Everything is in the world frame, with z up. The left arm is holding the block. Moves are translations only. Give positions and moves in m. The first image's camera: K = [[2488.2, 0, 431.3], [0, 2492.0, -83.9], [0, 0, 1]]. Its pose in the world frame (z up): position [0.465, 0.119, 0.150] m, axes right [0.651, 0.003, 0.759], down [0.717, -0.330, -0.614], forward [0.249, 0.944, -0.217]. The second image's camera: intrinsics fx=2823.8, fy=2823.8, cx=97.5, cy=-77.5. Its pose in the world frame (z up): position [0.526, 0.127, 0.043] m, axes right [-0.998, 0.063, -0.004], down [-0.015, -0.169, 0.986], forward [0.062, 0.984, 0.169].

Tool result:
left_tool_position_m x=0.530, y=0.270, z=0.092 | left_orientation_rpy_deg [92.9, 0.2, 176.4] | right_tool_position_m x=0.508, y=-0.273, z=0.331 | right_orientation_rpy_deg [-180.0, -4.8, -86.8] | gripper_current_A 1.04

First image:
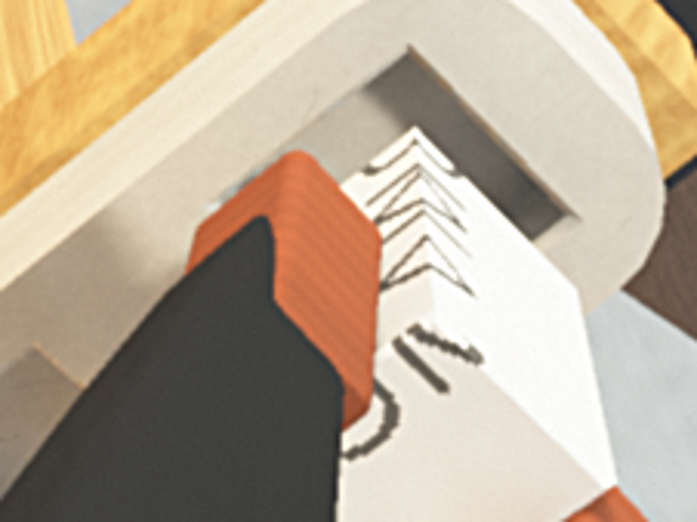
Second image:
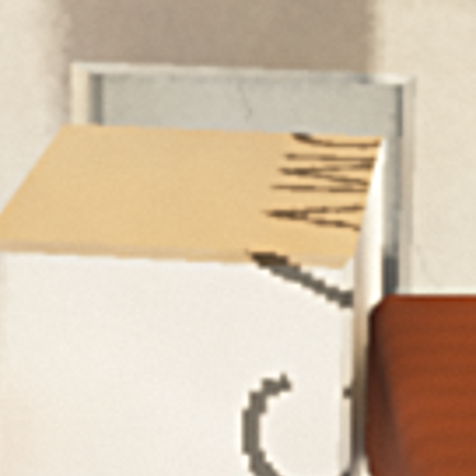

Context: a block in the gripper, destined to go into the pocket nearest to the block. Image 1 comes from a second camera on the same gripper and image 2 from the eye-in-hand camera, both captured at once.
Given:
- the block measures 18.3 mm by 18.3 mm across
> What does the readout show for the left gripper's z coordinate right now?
0.092
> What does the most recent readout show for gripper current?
1.04 A
